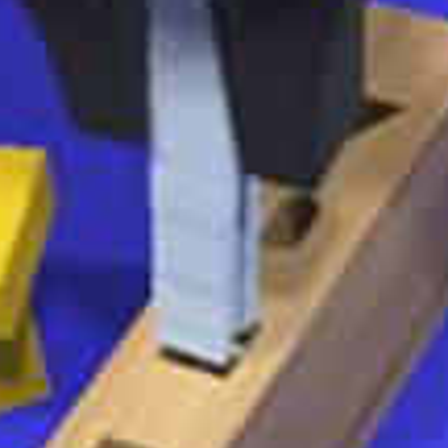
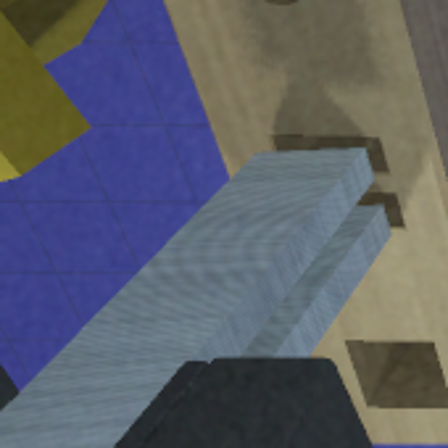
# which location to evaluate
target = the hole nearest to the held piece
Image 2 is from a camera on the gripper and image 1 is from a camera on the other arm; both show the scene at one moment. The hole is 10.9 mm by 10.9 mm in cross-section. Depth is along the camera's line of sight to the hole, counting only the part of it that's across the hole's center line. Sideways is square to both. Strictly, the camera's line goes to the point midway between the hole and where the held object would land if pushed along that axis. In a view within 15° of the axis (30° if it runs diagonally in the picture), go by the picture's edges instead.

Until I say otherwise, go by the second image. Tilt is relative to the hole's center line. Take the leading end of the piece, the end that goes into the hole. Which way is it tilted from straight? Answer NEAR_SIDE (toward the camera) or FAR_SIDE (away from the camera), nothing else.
FAR_SIDE

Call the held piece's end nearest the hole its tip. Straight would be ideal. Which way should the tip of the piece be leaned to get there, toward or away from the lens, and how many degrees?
Toward the lens, 5.7°

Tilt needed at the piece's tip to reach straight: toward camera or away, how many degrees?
Toward, 5.7°

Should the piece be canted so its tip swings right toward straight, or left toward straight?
Right

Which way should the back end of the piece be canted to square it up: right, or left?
It should be canted left.

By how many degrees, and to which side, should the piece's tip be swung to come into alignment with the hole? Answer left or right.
3.1 degrees, right
